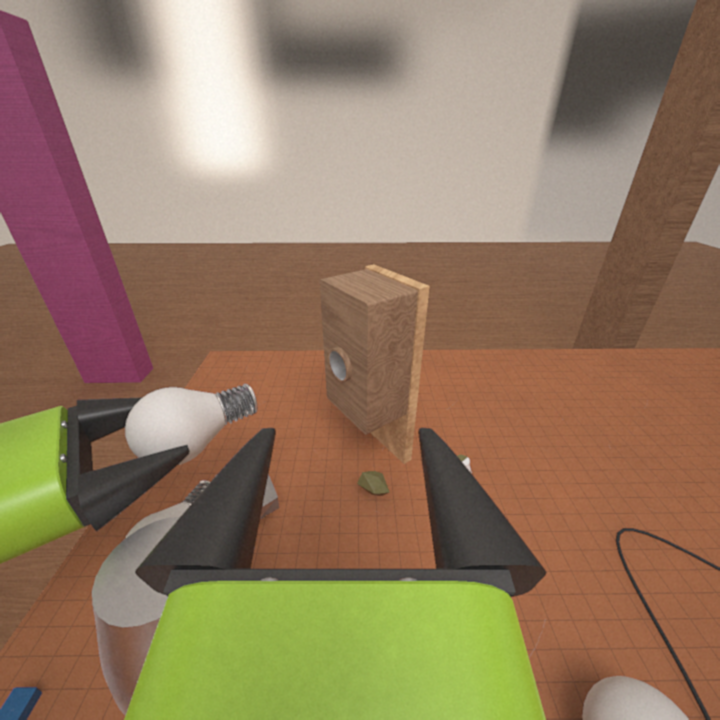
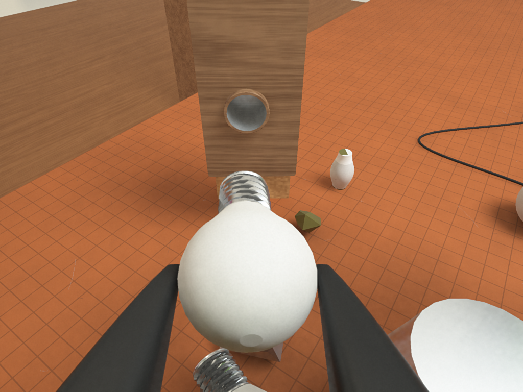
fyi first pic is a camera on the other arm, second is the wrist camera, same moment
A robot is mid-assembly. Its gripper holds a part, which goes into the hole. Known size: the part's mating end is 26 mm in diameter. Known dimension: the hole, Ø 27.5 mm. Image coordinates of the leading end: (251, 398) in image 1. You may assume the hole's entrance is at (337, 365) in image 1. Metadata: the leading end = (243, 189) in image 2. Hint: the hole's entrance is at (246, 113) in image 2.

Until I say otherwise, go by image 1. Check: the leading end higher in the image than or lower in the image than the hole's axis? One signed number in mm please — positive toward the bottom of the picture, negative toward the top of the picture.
0.9
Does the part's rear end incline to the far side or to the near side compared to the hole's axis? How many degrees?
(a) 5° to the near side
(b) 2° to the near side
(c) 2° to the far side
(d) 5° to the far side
a
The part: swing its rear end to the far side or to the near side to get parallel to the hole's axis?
far side
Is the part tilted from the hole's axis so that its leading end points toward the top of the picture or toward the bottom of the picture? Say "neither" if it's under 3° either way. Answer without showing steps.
neither
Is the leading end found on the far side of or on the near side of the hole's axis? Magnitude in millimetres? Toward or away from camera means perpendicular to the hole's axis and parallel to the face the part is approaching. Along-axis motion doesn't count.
0.8 mm to the far side
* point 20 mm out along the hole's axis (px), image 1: (318, 372)
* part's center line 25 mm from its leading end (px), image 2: (245, 221)
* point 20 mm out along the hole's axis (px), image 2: (246, 128)
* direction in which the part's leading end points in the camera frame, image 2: [-0.07, -0.61, 0.79]
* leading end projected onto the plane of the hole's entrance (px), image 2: (246, 115)
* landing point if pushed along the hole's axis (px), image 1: (337, 366)
